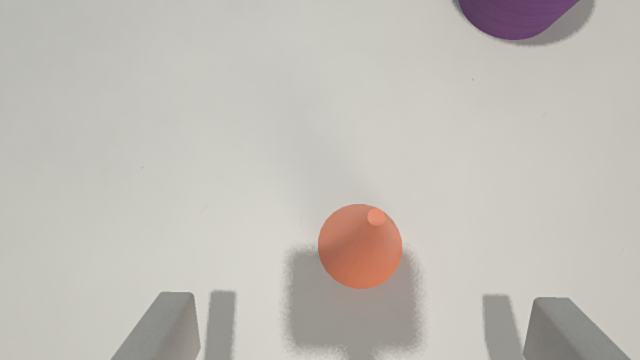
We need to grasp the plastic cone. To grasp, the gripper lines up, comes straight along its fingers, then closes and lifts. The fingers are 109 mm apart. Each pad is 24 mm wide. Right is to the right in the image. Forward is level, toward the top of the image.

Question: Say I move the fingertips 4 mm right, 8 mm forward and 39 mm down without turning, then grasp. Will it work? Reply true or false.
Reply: false

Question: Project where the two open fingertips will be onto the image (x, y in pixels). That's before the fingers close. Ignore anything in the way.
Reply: [239, 295] and [487, 298]

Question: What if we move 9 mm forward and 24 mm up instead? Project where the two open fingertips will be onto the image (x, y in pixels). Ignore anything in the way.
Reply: [172, 294] and [565, 300]

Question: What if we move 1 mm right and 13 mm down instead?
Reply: [212, 318] and [510, 322]

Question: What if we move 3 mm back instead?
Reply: [197, 332] and [528, 338]
